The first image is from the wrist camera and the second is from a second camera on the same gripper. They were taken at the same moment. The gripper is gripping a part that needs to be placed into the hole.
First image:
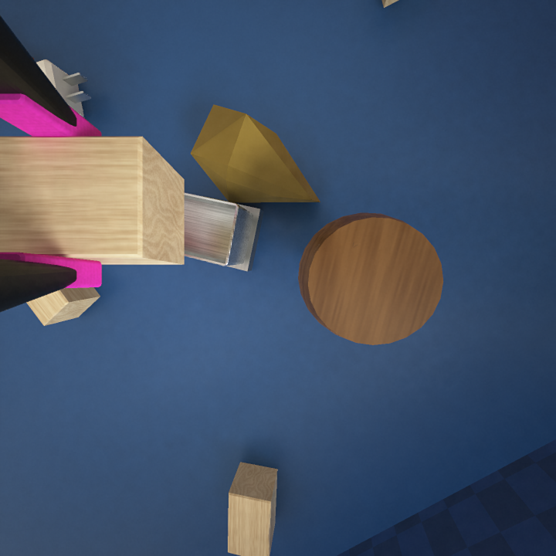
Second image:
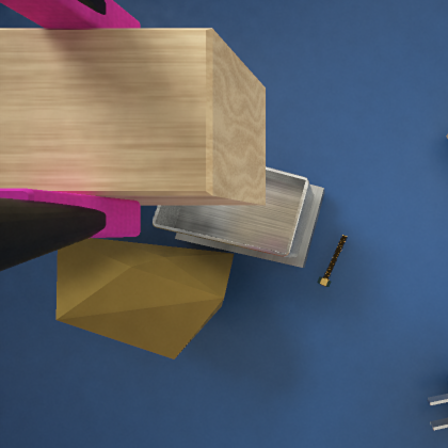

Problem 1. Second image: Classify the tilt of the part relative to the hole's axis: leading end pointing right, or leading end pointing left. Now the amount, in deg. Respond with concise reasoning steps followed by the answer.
Leading end at (172, 147)
20 mm back along its center line: (108, 123)
If it were straight, that would be at (124, 114)
The difference has a component of 16.1 px left
At about 5.12 px/mm, that's 16.1 / 5.12 = 3.1 mm
Its tail end leans asin(3.1 / 20) = 9° that way, so its leading end points right
=> 9 degrees right
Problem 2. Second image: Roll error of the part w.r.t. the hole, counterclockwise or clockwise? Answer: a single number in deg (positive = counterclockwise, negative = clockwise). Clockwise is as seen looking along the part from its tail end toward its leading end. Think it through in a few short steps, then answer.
Across its leading end, its midline runs from (172, 91) to (172, 202)
Matched to the hole, that would run from (185, 93) to (159, 201)
So it's rolled about 14° counterclockwise
=> 14
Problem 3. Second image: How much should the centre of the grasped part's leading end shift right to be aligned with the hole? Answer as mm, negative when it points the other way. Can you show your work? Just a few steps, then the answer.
Leading end at (172, 147), hole at (233, 200)
Gap along the axis ≈ 50.6 mm
Pushed straight in, it lands at (233, 189)
Its miss has a component of 1.2 px left
Scale that way ≈ 2.41 px/mm
Offset = 1.2 / 2.41 = 0.5 mm
=> 0.5
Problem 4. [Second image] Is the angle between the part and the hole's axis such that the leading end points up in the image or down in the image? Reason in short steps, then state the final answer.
Leading end at (172, 147)
20 mm back along its center line: (108, 123)
If it were straight, that would be at (124, 114)
The difference has a component of 9.8 px down in the image
At about 4.36 px/mm, that's 9.8 / 4.36 = 2.2 mm
Its tail end leans asin(2.2 / 20) = 6° that way, so its leading end points up in the image
=> up
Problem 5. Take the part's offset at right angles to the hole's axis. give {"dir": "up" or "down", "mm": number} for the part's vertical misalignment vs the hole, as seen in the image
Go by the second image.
{"dir": "up", "mm": 5.2}
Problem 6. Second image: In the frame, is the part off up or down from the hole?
up
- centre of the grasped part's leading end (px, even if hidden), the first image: (117, 222)
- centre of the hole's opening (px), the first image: (188, 225)
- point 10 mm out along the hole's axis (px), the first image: (178, 223)
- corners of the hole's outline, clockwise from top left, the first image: (152, 188), (236, 205), (225, 264), (145, 243)
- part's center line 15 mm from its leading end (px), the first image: (83, 210)
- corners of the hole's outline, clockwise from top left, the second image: (181, 147), (305, 180), (285, 253), (154, 223)
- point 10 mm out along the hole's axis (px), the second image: (225, 196)
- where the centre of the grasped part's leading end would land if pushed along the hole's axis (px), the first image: (189, 234)
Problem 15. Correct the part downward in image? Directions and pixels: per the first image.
No
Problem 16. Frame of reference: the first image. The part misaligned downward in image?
Yes
